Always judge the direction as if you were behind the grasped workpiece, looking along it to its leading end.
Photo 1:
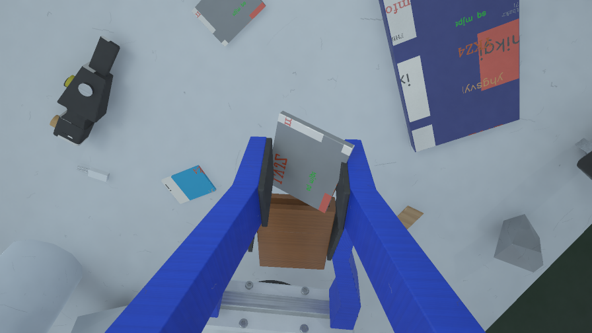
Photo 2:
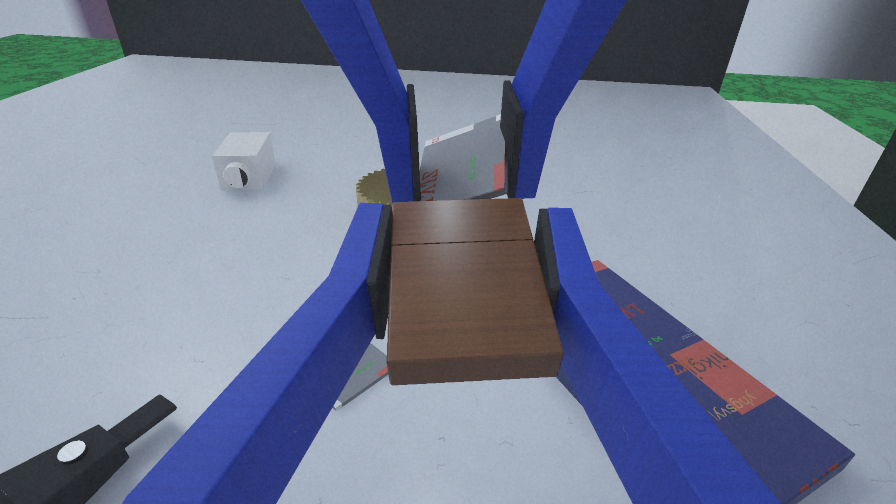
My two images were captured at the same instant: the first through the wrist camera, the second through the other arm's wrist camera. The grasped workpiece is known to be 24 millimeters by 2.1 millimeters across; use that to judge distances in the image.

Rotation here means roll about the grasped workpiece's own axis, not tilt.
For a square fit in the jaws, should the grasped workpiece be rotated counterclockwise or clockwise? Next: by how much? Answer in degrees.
Counterclockwise, 25 deg
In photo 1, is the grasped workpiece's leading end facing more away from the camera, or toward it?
Away
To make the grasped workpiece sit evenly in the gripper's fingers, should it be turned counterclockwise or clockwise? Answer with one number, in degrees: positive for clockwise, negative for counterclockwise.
-25
